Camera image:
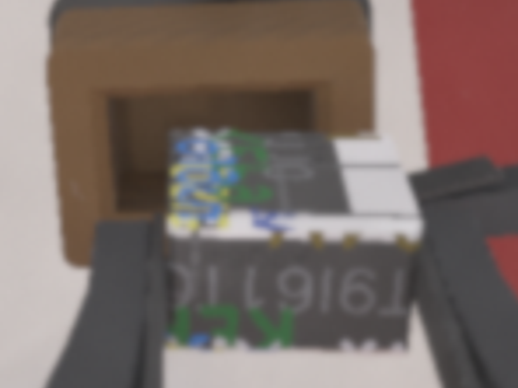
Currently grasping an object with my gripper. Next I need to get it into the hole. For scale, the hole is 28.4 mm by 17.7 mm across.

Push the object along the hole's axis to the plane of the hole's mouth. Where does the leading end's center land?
(272, 151)
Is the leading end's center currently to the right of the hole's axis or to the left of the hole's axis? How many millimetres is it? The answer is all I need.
8.0 mm right
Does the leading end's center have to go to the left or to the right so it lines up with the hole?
left
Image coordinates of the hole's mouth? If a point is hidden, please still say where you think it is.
(213, 158)
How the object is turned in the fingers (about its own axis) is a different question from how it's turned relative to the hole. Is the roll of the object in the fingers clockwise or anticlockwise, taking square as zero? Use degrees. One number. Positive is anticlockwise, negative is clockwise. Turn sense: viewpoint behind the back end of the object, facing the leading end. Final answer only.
-3
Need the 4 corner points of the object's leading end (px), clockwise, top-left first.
(177, 134), (381, 138), (372, 244), (175, 240)
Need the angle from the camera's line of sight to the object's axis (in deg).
25
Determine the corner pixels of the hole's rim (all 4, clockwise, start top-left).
(104, 102), (318, 94), (318, 213), (113, 220)
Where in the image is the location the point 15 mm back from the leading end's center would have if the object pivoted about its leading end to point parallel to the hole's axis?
(282, 246)
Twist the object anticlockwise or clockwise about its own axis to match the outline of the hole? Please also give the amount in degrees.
4° anticlockwise
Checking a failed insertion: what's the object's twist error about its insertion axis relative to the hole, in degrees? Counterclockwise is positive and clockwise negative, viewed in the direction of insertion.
-4°
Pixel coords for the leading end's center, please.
(276, 190)
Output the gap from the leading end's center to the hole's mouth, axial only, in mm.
12.2
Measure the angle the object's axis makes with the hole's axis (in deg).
1
